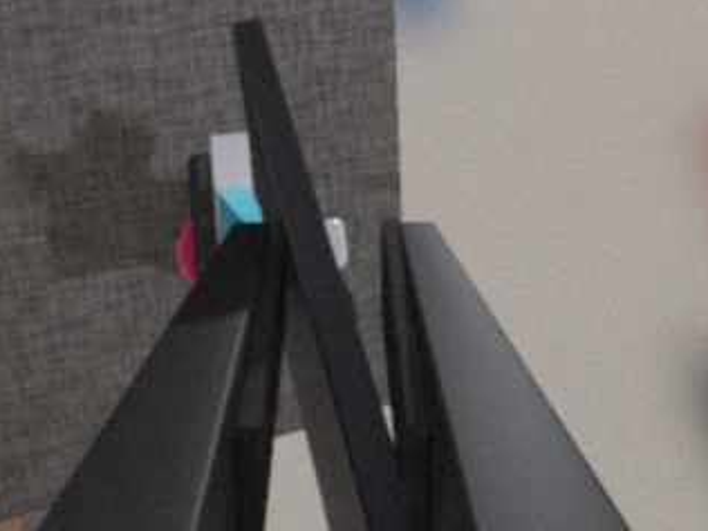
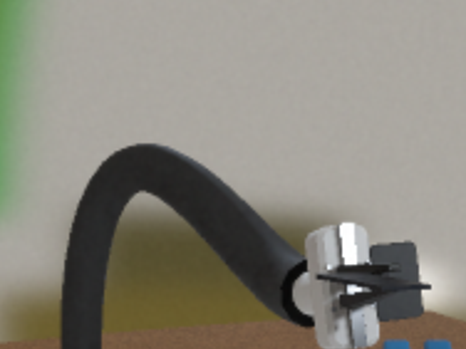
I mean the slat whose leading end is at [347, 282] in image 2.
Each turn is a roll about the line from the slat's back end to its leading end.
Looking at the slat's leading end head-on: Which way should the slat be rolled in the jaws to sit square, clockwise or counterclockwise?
counterclockwise
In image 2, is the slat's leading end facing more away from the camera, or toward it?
toward
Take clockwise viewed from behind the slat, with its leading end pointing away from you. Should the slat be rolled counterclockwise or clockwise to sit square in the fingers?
clockwise
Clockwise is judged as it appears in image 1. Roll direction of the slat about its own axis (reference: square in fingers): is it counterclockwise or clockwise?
counterclockwise
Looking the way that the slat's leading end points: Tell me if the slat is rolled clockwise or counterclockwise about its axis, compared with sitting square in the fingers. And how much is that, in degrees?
16° counterclockwise
